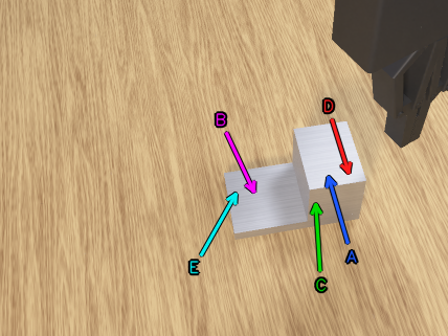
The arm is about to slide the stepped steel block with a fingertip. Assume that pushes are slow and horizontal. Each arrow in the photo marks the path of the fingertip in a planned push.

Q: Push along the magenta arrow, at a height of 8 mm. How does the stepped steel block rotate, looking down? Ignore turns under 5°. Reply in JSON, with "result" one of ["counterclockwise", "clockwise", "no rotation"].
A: {"result": "counterclockwise"}
